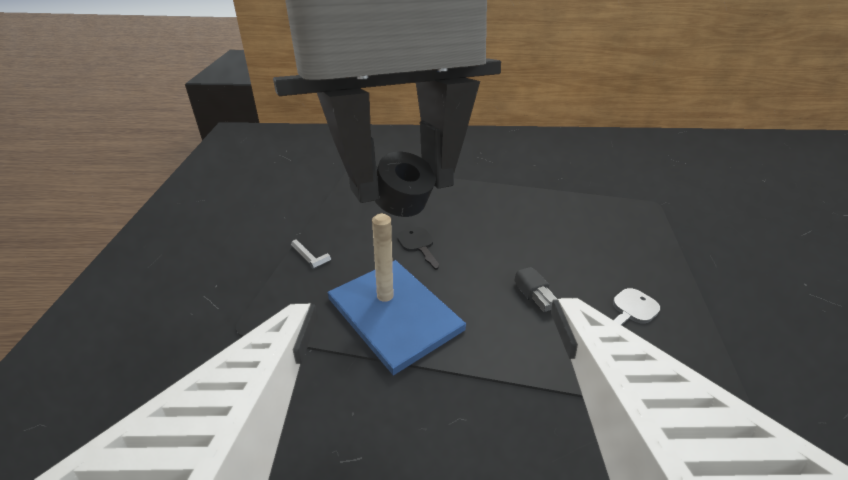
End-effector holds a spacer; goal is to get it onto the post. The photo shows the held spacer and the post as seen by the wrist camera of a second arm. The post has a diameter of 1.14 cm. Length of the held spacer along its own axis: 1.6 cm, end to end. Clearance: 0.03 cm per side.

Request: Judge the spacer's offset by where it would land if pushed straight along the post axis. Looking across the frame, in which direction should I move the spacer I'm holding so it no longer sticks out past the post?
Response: To the left.
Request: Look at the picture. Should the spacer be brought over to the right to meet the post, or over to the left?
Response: left
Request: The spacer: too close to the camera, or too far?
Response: Too close
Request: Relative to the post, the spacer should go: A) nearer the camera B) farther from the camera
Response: B
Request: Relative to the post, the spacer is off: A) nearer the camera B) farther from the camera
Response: A
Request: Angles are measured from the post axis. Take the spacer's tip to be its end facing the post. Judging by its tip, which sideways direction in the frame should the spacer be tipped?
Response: Right
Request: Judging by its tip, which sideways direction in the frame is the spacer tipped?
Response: Left
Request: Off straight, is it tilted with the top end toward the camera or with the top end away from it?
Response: Top toward
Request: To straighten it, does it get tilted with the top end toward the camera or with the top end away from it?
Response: Top away
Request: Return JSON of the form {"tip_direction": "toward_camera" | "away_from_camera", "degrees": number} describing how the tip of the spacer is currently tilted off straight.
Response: {"tip_direction": "away_from_camera", "degrees": 15.9}
